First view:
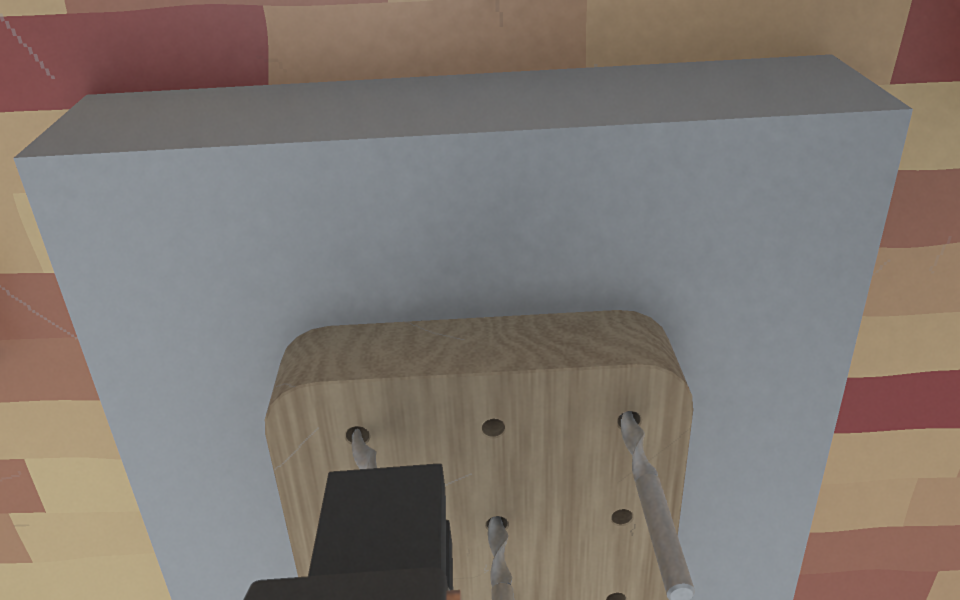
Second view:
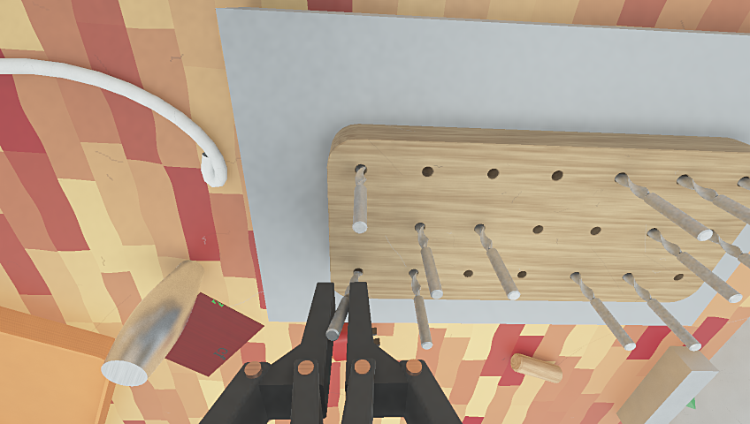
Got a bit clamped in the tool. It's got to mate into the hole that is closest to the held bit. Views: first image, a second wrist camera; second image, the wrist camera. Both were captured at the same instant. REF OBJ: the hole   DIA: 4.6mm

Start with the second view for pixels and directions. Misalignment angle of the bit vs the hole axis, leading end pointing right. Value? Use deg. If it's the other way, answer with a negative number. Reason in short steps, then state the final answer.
Leading end at (358, 273)
50 mm back along its center line: (335, 327)
If it were straight, that would be at (356, 367)
The difference has a component of 20.9 px left
At about 2.89 px/mm, that's 20.9 / 2.89 = 7.2 mm
Its tail end leans asin(7.2 / 50) = 8° that way, so its leading end points right
Answer: 8
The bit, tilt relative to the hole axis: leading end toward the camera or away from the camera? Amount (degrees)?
20° away
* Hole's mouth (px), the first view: (357, 436)
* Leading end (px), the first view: (356, 438)
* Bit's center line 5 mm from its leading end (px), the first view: (363, 451)
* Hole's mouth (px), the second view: (358, 272)
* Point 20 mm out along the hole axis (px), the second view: (357, 303)
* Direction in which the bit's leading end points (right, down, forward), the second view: [0.10, -0.19, 0.98]
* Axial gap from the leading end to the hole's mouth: 0.7 mm
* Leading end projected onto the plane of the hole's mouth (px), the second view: (358, 272)
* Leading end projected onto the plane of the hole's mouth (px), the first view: (357, 436)
